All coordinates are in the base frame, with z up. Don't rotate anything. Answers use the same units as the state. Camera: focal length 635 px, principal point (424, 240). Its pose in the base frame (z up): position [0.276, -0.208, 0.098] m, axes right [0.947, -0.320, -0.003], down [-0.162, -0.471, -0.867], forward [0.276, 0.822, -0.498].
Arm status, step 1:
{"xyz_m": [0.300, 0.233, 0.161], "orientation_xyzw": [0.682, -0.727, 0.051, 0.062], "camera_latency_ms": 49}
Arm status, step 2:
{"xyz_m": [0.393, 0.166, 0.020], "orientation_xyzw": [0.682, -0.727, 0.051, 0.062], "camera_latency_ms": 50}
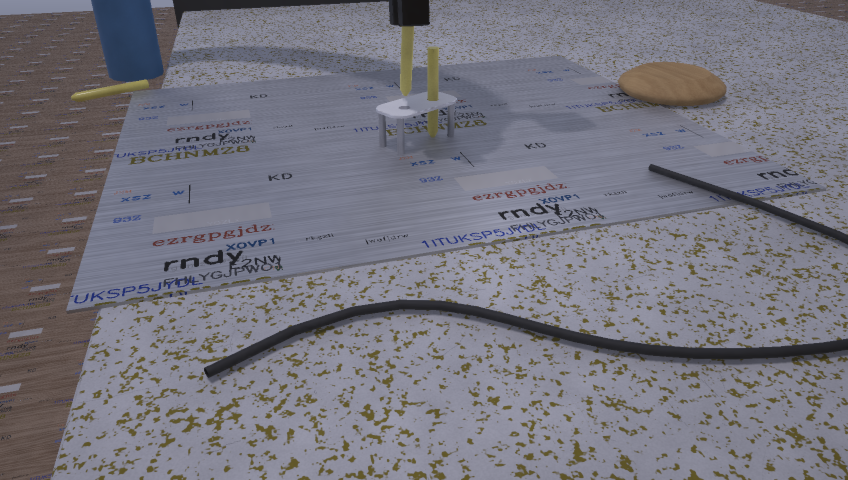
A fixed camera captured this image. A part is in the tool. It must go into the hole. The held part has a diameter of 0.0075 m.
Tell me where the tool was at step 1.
[0.300, 0.233, 0.161]

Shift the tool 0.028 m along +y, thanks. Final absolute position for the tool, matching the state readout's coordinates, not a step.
[0.393, 0.194, 0.020]
